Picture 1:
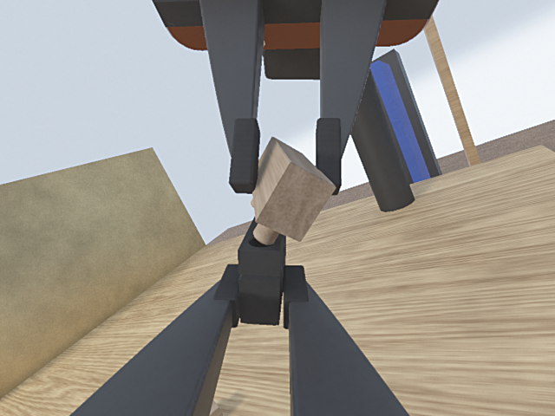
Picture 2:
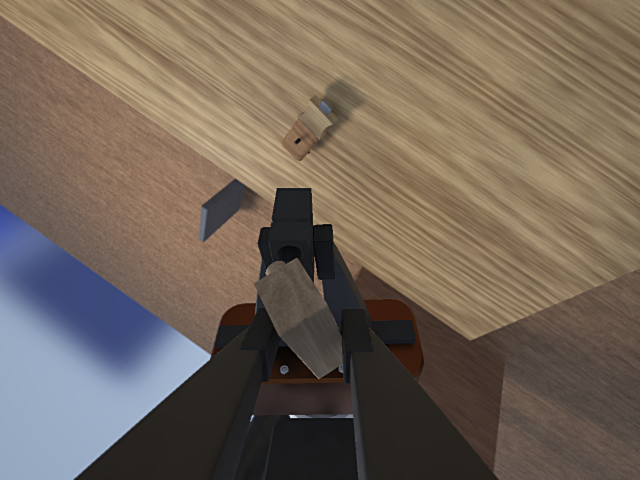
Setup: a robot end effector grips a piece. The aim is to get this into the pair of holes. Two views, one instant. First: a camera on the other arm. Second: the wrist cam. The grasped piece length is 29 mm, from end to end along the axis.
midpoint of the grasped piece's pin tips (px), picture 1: (259, 221)
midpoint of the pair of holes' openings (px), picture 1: (266, 227)
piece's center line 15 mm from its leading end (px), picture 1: (279, 188)
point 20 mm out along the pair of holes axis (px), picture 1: (266, 176)
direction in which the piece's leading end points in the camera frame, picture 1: [-0.49, 0.82, 0.28]
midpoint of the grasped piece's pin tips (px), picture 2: (287, 286)
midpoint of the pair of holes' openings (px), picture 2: (293, 277)
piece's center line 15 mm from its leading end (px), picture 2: (304, 316)
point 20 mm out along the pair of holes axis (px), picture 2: (289, 324)
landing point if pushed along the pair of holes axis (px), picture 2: (287, 280)
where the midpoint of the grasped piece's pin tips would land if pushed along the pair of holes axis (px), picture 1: (259, 228)
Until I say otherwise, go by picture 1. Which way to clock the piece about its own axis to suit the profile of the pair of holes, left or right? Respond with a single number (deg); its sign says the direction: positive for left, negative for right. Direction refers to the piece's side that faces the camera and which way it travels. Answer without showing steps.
+13.3
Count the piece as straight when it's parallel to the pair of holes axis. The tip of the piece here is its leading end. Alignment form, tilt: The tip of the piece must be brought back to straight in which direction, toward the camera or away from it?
The tip must be brought back 3.0° toward the camera.
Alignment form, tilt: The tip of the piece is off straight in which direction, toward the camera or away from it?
The tip is off straight by 3.0° away from the camera.
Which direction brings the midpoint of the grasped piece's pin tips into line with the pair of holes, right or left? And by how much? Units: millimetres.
3 mm right
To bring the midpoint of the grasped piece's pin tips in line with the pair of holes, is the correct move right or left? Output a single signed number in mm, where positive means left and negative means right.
-3
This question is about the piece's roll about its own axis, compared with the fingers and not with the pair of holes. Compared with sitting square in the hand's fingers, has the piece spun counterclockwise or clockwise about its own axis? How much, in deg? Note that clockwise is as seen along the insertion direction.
13.6° counterclockwise
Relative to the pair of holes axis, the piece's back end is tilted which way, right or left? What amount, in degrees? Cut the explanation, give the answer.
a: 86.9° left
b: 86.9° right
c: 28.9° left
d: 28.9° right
d
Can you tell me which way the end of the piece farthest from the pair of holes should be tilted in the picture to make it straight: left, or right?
Left
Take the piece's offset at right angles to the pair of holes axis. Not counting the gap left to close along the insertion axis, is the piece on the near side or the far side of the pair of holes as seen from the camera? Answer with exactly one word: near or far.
near
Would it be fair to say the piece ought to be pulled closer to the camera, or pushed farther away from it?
pushed
